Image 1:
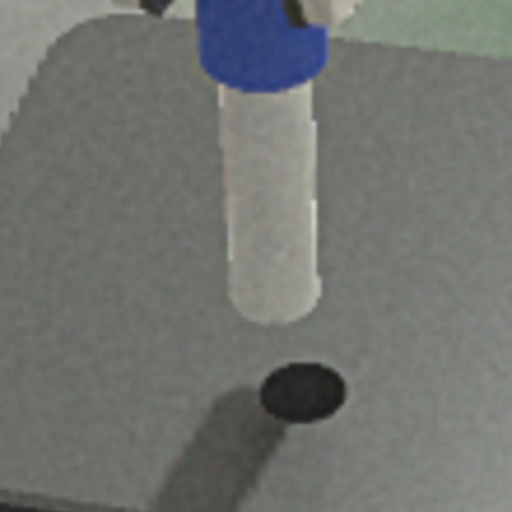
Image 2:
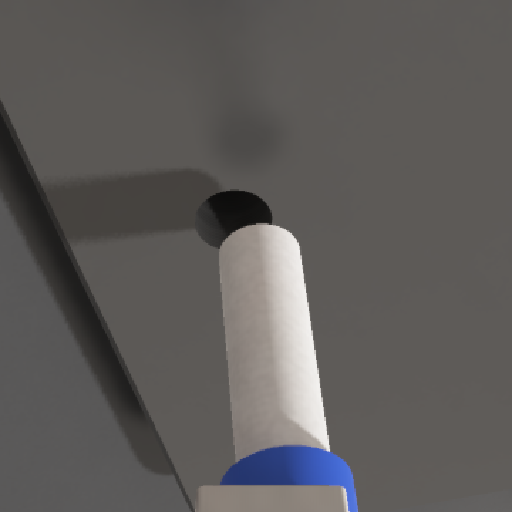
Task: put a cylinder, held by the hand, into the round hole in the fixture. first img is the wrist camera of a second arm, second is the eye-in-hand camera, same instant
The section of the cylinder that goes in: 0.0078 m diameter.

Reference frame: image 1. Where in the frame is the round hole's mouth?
(303, 392)
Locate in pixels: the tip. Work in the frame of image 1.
(275, 303)
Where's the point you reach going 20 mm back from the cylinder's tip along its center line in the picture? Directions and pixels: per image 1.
(267, 130)
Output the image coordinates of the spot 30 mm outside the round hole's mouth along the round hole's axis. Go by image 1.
(286, 137)
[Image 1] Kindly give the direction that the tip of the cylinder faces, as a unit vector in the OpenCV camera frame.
[0.01, 0.70, 0.72]
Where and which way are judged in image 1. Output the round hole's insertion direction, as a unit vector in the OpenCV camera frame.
[0.03, 0.70, 0.72]
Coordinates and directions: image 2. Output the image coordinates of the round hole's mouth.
(233, 221)
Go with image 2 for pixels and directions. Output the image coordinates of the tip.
(258, 247)
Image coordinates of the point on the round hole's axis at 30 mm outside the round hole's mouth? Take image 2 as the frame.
(252, 448)
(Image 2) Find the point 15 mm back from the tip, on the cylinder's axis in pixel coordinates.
(271, 363)
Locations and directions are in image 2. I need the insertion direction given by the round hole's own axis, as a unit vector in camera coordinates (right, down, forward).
[-0.06, -0.77, 0.63]
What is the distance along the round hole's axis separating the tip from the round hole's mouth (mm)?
8 mm
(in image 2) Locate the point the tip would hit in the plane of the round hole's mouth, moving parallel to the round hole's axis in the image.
(252, 193)
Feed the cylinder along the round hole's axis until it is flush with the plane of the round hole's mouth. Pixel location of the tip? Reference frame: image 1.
(279, 367)
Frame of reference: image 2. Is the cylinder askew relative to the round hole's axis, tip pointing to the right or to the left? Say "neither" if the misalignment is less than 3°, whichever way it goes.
neither
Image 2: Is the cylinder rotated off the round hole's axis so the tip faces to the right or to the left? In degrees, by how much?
0°
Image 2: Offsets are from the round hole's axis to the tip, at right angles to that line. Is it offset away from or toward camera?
Toward
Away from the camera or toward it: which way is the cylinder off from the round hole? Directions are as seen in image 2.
toward
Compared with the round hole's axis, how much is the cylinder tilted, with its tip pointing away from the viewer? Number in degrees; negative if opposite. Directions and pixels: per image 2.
-1
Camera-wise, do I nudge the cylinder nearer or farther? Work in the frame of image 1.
nearer
